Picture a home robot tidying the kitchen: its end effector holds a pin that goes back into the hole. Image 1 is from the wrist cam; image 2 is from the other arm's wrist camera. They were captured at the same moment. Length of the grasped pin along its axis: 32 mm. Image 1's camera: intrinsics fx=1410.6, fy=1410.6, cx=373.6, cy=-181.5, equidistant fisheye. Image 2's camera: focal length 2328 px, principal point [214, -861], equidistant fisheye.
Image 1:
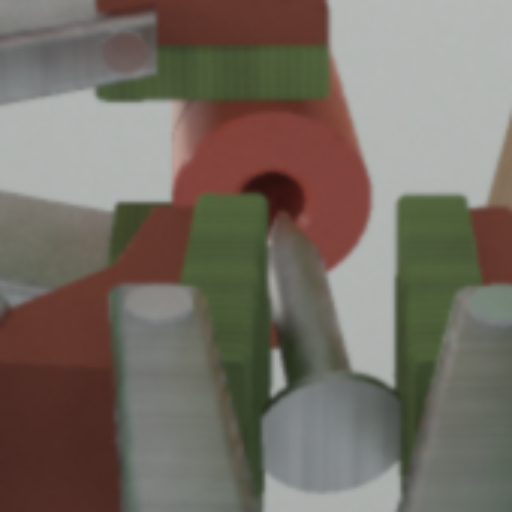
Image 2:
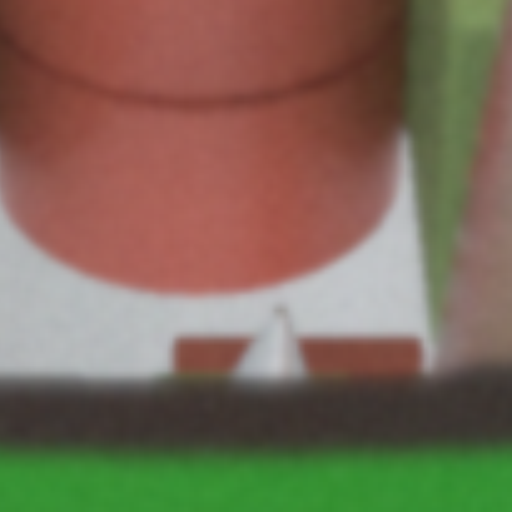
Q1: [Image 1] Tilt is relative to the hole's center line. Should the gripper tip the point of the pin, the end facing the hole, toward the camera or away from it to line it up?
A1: Away from it
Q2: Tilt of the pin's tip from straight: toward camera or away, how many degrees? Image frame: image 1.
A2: Toward, 5.4°
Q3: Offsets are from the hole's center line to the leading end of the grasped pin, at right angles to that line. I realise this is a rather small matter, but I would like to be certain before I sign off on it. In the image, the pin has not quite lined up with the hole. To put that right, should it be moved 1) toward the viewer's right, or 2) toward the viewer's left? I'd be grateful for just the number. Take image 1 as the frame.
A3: 2
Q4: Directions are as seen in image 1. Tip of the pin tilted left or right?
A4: Left
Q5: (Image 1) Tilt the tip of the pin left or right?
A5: Right
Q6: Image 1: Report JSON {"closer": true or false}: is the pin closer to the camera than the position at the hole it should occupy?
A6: {"closer": true}
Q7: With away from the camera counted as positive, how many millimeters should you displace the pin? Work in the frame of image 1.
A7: 4.3 mm
